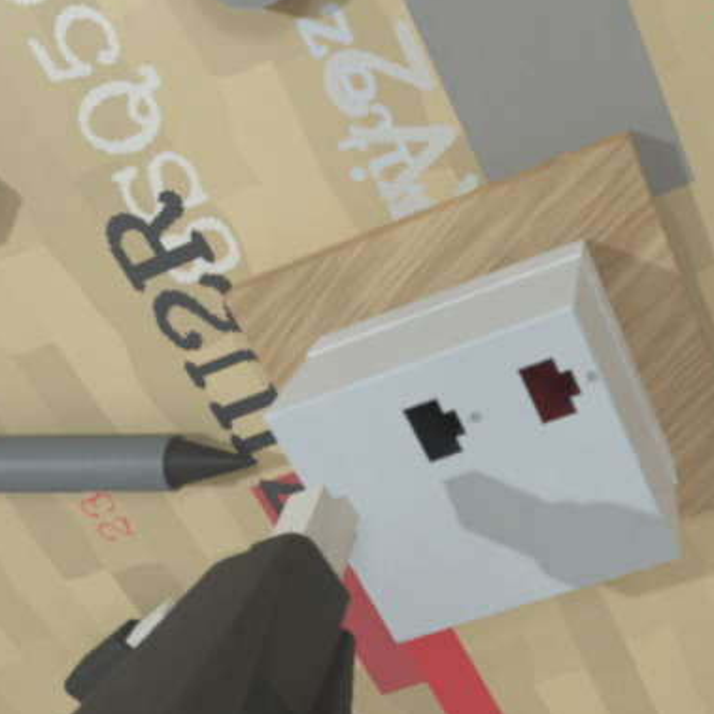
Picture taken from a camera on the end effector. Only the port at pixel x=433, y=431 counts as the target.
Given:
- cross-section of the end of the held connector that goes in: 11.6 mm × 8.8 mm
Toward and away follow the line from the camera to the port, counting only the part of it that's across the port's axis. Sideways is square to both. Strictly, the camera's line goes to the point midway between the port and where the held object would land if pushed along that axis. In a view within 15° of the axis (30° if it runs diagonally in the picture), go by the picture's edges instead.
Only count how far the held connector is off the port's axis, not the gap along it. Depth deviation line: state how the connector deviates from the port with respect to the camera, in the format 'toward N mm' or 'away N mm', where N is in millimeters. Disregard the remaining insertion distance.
away 12 mm
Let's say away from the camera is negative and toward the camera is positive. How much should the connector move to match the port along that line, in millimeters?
+12 mm
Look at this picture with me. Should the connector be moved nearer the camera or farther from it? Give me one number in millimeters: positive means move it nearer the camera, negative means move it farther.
+12 mm
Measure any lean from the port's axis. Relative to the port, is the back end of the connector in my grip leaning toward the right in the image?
Yes
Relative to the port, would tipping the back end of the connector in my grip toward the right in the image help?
No
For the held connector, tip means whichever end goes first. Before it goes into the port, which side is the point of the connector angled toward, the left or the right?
It's angled toward the left.
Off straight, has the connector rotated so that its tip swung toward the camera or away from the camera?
Toward the camera
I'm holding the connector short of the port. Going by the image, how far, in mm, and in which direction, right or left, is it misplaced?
11 mm, left
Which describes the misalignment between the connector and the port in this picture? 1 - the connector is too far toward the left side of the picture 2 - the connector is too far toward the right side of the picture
1
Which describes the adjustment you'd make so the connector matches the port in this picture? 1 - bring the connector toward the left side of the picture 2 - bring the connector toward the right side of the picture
2
